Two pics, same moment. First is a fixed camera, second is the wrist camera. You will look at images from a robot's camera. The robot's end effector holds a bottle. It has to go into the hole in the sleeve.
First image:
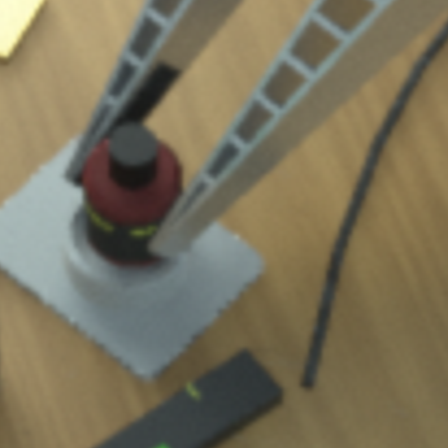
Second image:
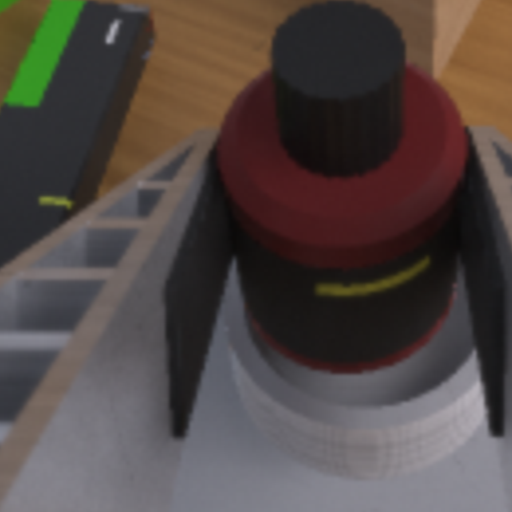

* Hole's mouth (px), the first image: [126, 230]
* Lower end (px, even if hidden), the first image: [132, 231]
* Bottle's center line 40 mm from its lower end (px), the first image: [133, 146]
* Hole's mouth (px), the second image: [366, 290]
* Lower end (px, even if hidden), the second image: [348, 282]
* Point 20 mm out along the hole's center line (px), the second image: [363, 192]
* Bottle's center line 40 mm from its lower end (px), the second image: [337, 56]
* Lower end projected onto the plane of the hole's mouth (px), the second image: [349, 290]
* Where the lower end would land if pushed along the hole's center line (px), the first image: [132, 234]
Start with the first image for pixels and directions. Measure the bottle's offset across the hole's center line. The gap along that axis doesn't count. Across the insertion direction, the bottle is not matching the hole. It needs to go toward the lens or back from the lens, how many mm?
Back from the lens, 1.4 mm.
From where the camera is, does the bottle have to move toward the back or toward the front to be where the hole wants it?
back
